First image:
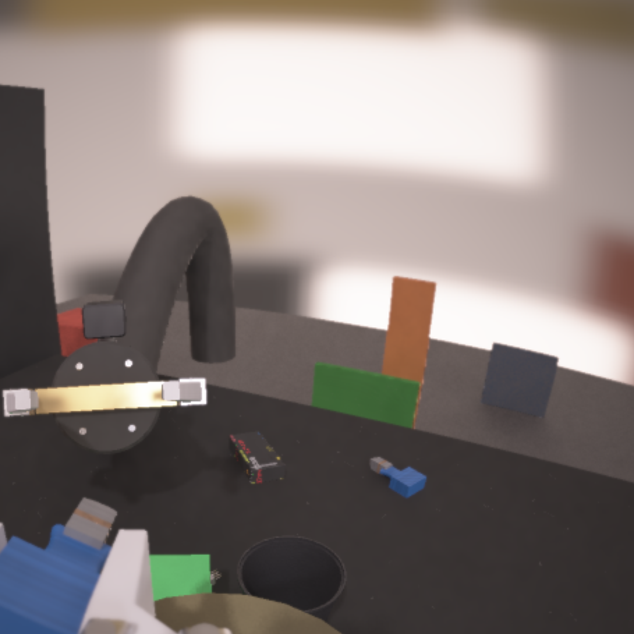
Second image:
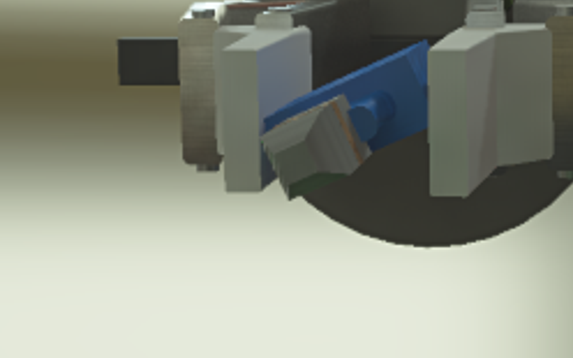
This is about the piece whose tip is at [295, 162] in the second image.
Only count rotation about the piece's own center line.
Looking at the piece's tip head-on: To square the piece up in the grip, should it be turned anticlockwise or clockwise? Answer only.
clockwise
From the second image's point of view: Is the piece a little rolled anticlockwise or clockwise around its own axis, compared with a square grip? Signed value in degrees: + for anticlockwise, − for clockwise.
+24
